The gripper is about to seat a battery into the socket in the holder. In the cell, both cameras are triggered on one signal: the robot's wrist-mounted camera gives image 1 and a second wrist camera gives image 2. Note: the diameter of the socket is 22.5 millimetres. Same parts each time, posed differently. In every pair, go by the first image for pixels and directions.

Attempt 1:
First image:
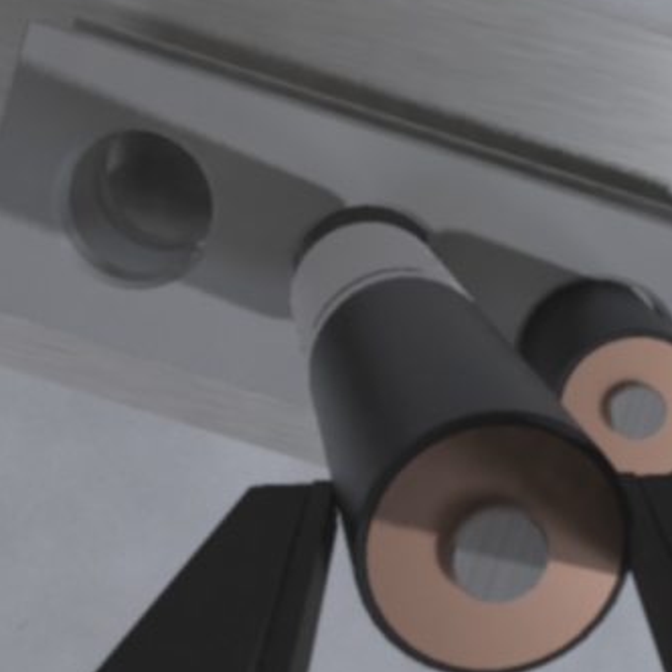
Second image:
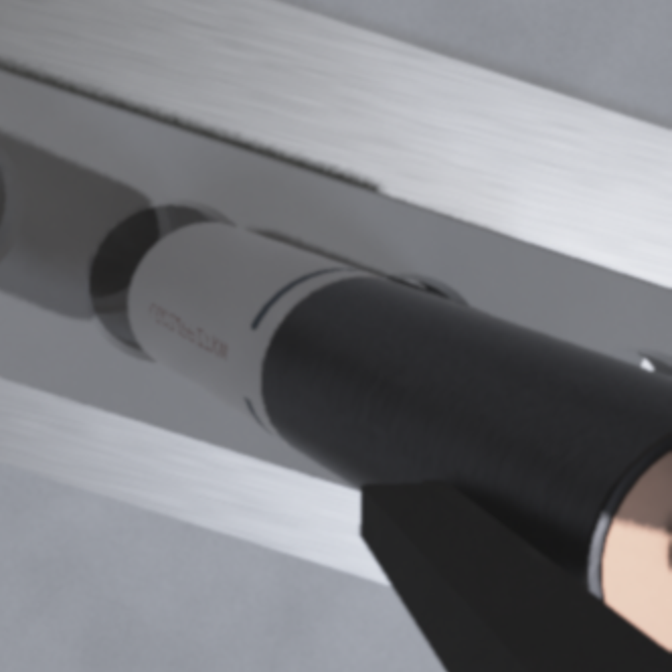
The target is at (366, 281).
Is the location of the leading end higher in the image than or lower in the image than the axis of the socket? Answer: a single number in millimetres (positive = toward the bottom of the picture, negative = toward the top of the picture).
-0.5

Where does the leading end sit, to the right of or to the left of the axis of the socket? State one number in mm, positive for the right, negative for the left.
-0.1

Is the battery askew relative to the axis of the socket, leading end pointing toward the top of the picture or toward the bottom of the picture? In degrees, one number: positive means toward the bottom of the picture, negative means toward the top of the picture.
0

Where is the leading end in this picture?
(367, 297)

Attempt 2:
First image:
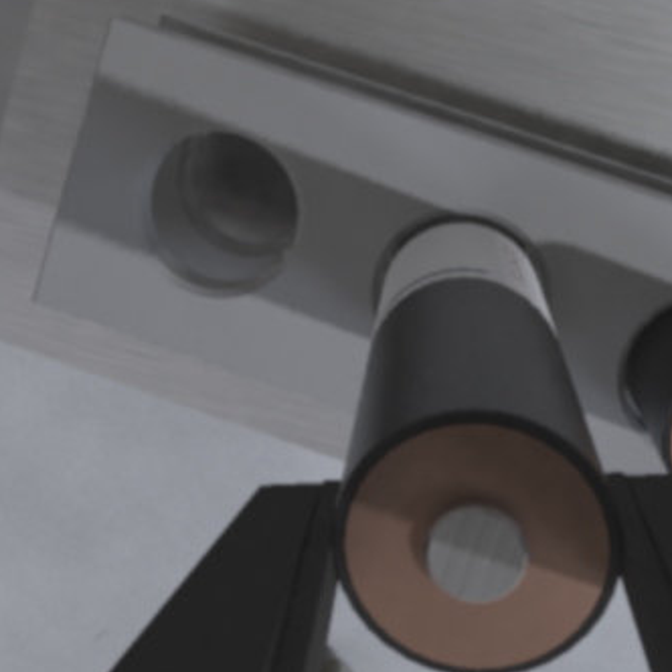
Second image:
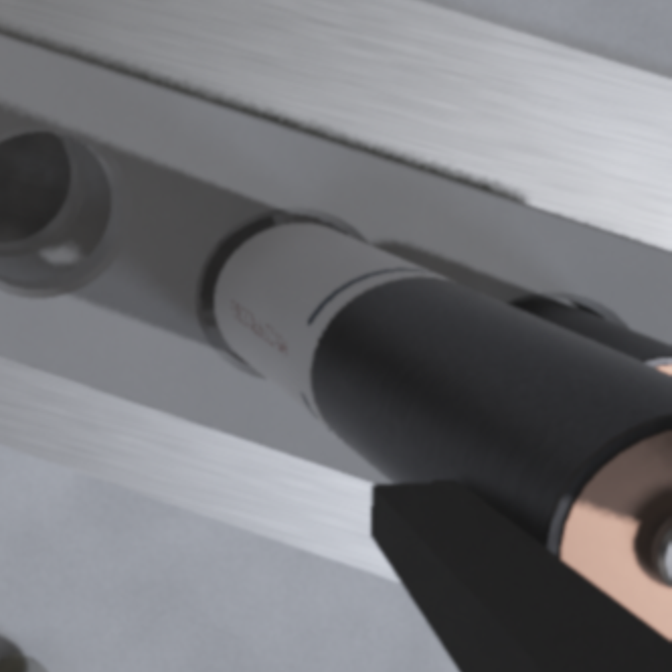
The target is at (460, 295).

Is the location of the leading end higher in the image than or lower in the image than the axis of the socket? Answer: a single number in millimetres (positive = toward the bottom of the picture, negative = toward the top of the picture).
0.0

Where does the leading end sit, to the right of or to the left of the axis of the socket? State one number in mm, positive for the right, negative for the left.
0.0

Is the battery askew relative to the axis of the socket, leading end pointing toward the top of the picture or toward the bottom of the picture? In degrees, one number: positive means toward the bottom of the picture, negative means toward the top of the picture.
0

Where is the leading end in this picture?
(460, 298)

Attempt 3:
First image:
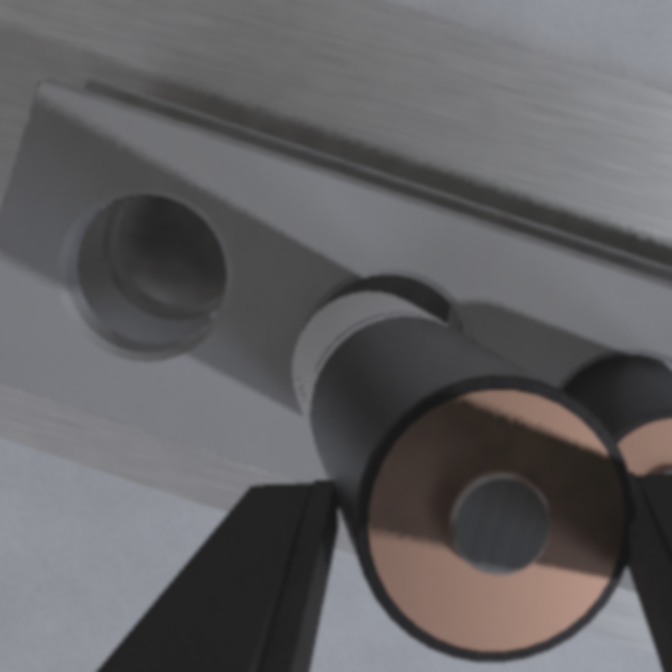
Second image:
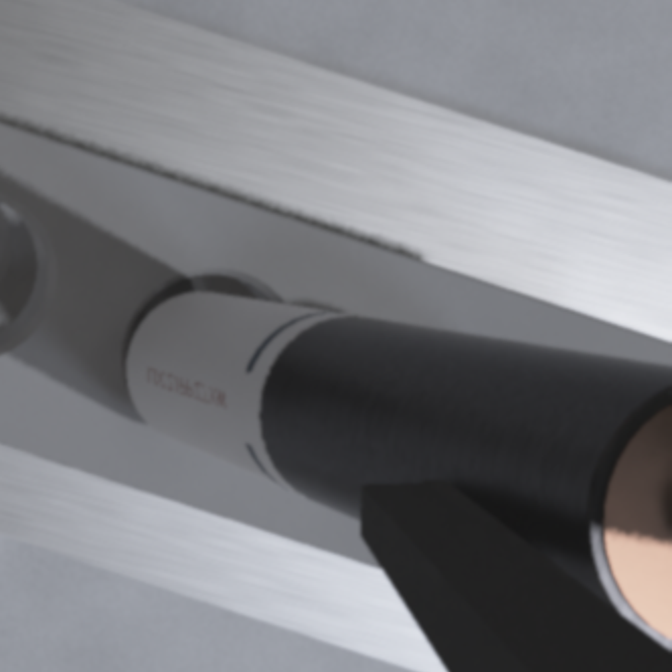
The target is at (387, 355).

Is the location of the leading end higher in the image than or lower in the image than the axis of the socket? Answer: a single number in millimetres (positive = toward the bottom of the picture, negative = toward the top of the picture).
1.2

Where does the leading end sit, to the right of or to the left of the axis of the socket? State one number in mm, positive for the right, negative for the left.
-2.6

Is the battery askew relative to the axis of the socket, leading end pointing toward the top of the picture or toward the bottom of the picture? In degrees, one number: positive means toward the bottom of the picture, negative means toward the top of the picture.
6

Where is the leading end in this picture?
(368, 368)

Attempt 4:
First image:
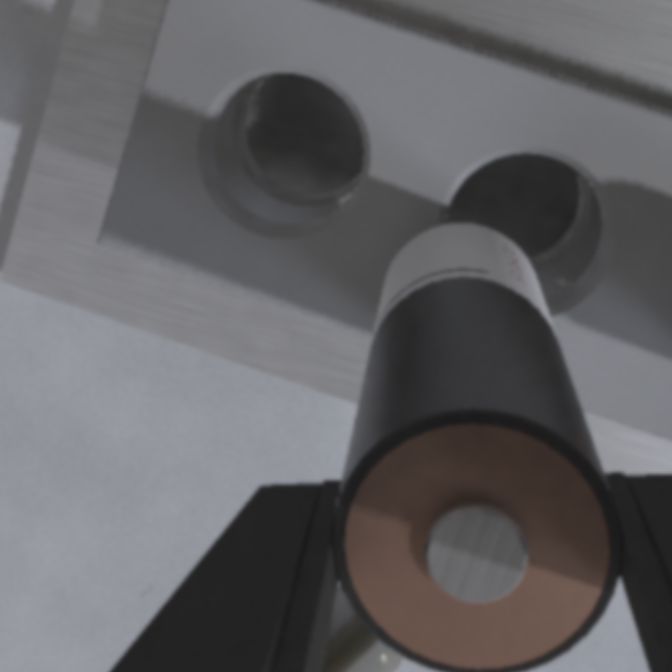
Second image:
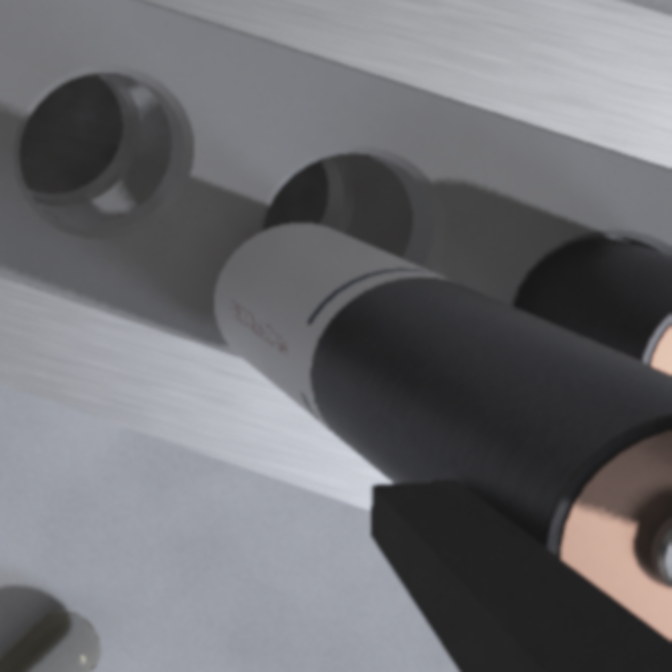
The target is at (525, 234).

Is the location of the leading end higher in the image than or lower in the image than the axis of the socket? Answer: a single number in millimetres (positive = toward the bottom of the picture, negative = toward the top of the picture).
8.0

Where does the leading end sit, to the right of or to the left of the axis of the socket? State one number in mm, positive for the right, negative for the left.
-8.8

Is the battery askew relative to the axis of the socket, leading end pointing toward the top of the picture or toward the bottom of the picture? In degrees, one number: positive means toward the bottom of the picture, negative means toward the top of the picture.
0

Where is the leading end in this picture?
(460, 298)

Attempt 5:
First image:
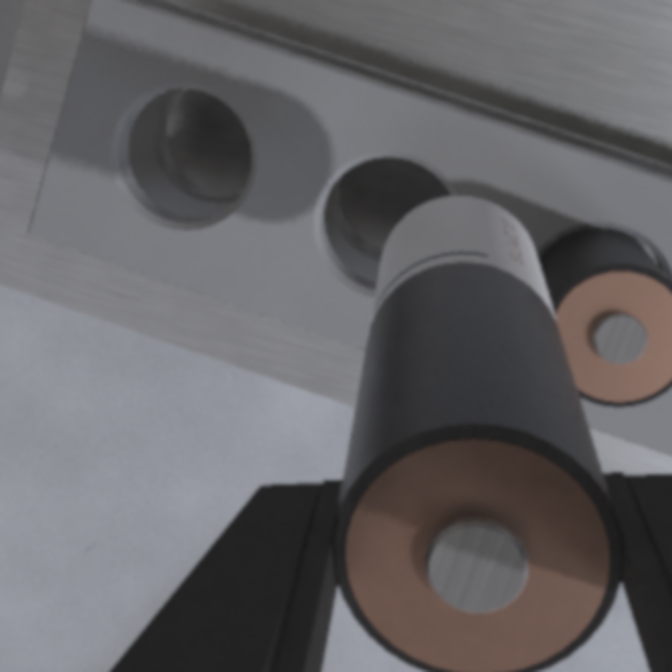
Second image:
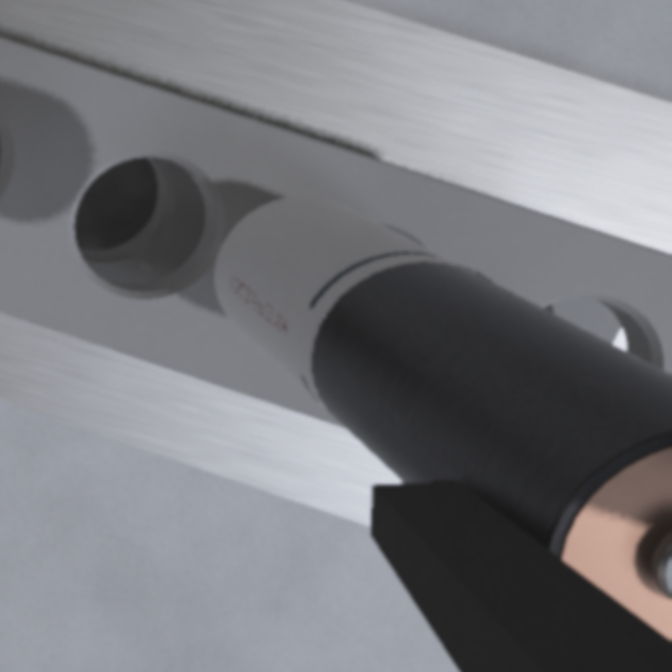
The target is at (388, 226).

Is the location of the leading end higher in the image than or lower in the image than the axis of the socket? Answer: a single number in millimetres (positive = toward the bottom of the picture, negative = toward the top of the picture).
0.1

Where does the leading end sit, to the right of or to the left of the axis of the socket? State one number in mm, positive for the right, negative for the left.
10.9

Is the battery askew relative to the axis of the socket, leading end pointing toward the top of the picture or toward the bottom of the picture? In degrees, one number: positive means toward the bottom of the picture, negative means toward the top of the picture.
-4

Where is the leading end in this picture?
(458, 271)

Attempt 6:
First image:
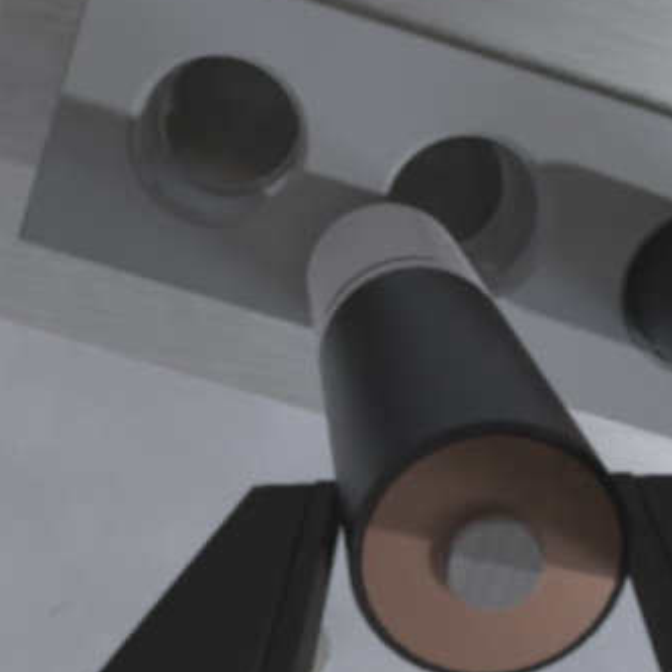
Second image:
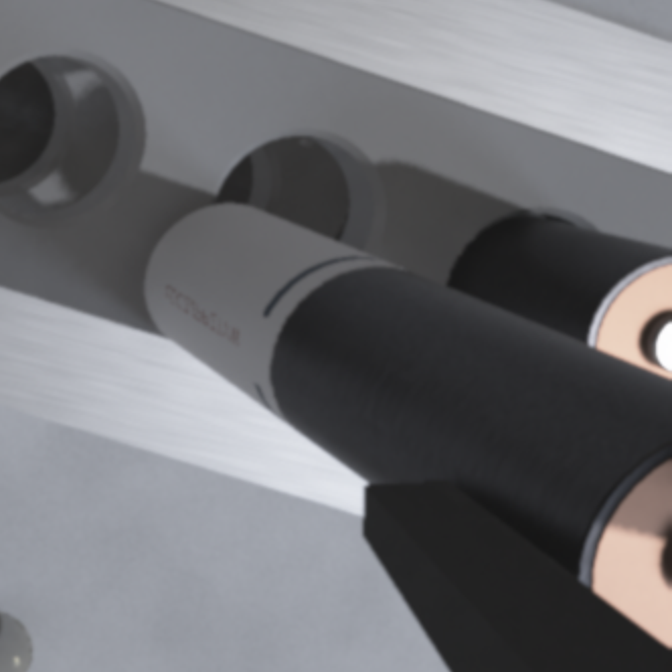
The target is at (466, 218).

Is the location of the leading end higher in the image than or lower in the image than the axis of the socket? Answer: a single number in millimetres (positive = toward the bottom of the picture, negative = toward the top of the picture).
7.8

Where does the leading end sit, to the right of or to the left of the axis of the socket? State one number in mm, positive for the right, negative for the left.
-11.2

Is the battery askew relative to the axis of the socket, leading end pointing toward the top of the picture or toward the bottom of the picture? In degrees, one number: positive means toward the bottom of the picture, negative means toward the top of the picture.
-3

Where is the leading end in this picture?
(384, 278)
